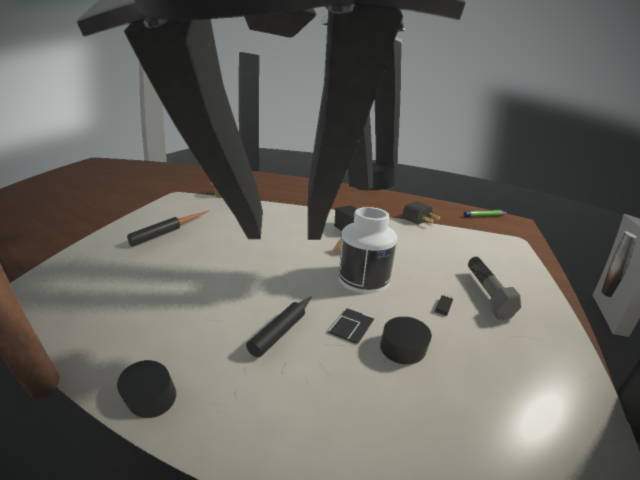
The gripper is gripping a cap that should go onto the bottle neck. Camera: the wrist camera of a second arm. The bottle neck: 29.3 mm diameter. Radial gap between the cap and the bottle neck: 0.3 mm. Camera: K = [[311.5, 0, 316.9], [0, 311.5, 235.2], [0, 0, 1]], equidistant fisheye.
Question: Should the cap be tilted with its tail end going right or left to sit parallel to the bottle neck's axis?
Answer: Right
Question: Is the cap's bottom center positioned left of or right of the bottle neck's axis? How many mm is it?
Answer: 0.0 mm
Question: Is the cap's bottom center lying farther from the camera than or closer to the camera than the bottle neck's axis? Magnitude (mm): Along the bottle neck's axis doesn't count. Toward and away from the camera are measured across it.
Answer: Can't tell exactly from this view: probably between 9.0 mm closer and 2.0 mm farther. A closer look or another angle would help.
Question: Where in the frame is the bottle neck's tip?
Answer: (372, 213)
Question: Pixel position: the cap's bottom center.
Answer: (374, 185)
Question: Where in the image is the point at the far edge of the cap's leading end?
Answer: (375, 180)
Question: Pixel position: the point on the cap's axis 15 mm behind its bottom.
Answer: (373, 167)
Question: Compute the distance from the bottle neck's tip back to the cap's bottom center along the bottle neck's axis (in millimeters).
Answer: 24.5 mm
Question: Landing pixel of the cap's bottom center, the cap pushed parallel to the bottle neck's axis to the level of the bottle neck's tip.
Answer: (372, 213)
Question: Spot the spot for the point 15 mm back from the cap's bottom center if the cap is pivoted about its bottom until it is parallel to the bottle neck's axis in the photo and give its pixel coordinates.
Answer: (376, 167)
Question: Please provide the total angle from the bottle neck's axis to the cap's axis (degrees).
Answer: 9°
